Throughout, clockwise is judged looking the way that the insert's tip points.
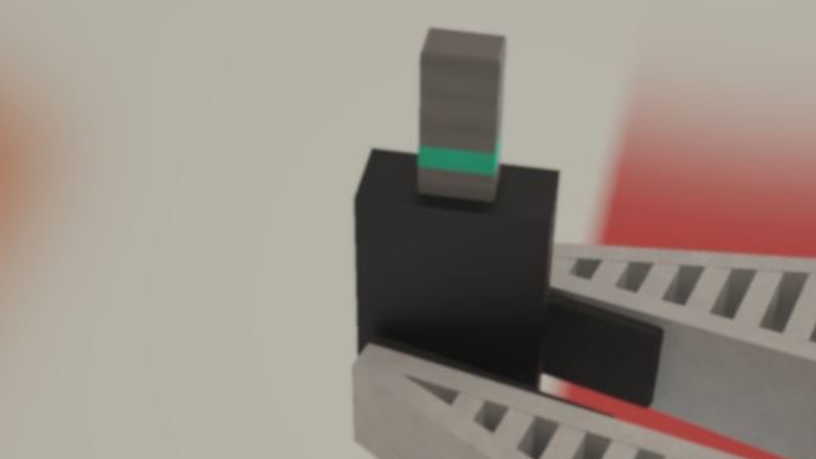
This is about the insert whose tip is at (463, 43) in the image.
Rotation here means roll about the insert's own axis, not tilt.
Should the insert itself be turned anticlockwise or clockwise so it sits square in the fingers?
anticlockwise
